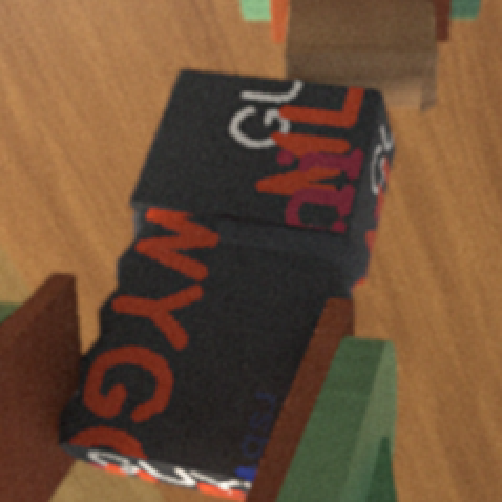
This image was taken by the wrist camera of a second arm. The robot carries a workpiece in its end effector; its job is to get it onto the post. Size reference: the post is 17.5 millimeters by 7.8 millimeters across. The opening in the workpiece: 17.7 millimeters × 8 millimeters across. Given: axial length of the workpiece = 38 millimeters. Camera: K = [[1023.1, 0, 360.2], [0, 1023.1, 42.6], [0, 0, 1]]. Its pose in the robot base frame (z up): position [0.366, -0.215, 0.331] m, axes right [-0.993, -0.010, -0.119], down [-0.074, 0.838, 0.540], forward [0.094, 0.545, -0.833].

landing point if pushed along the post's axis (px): (292, 74)
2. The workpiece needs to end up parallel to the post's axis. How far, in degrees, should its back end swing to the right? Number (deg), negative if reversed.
11
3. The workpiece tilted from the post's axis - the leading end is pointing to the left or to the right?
right
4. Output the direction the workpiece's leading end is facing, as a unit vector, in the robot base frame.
[-0.10, -0.38, -0.92]
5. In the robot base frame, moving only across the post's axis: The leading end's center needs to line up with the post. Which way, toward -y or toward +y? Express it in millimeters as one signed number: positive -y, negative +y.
-2.2
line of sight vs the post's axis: 37 deg
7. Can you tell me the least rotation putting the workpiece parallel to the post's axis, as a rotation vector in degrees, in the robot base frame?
[21, -13, 3]
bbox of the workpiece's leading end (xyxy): [177, 65, 397, 150]
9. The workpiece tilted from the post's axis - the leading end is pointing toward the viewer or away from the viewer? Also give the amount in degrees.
toward, 22 deg
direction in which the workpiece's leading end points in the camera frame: [0.22, -0.81, 0.55]
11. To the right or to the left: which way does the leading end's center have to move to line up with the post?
right
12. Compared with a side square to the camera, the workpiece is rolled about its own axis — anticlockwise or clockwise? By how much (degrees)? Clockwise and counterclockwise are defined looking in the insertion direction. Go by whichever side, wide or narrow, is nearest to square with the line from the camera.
anticlockwise, 20 deg
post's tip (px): (360, 91)
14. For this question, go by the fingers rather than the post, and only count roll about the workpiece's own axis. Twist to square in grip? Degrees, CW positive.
+2°
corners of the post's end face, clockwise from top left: (286, 66), (434, 66), (432, 114), (289, 114)
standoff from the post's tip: 6.2 mm
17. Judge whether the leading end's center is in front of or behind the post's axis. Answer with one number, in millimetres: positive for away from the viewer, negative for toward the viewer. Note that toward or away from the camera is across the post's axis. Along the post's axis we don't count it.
-1.9
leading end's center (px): (289, 109)
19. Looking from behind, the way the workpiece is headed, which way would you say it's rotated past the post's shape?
Counterclockwise.
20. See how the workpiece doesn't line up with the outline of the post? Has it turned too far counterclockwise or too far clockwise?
counterclockwise
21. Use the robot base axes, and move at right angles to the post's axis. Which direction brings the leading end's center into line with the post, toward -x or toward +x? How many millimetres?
-x, 7.5 mm
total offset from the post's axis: 7.9 mm
